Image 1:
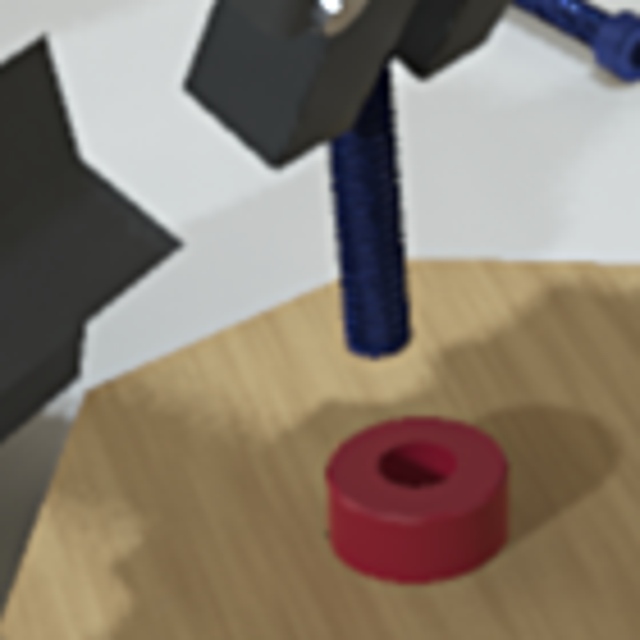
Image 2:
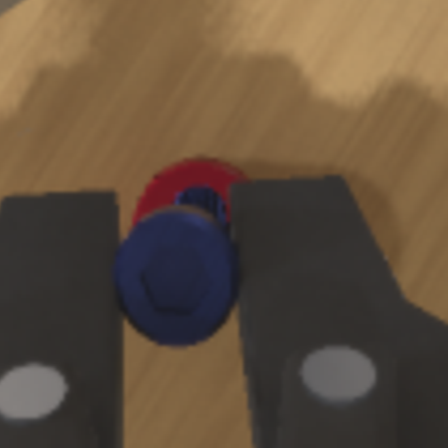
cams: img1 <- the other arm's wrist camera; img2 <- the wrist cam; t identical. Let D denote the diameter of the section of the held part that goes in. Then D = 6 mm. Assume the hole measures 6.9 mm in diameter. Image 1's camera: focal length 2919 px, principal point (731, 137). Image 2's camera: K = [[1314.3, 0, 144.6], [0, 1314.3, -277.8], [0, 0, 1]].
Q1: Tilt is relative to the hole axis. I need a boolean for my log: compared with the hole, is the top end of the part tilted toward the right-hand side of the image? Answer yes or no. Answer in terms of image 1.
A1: no

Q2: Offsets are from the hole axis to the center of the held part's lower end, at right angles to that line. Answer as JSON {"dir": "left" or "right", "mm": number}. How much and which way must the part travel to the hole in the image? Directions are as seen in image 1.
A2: {"dir": "right", "mm": 2.8}

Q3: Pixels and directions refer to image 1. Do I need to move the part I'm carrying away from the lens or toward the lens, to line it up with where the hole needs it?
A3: I need to move it toward the lens.

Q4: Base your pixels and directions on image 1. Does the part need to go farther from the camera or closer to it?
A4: Closer to the camera, by 2.4 mm.
